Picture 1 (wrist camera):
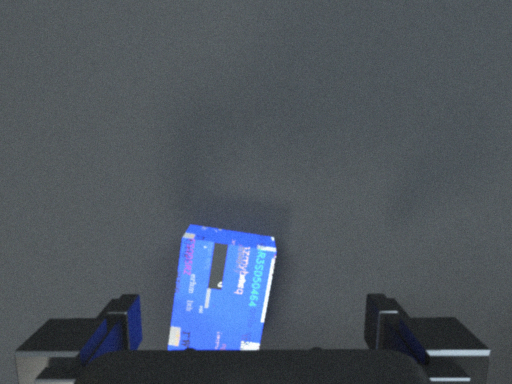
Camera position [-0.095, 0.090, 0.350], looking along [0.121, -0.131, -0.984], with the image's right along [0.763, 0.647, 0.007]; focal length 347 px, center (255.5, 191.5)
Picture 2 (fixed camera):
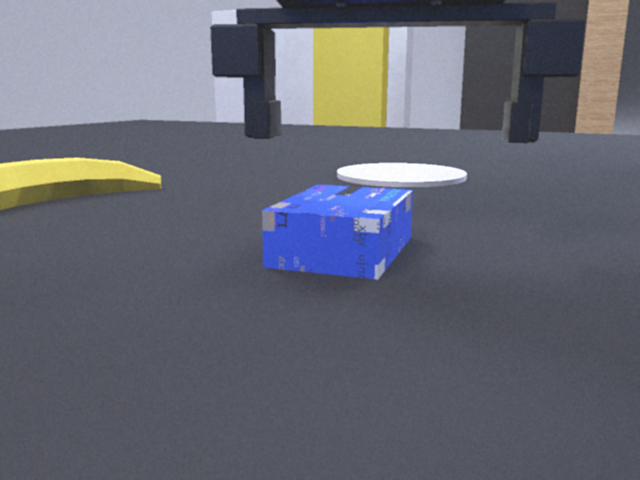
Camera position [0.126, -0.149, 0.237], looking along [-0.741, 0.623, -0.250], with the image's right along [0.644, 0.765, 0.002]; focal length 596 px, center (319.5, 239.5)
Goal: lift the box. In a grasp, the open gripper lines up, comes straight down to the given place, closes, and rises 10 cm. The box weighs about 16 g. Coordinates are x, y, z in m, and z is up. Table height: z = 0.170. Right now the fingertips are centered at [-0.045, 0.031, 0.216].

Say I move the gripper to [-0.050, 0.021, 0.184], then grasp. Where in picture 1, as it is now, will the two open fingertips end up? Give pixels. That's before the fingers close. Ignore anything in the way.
[142, 291] and [324, 291]

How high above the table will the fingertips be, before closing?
0.014 m

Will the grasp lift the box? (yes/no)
yes
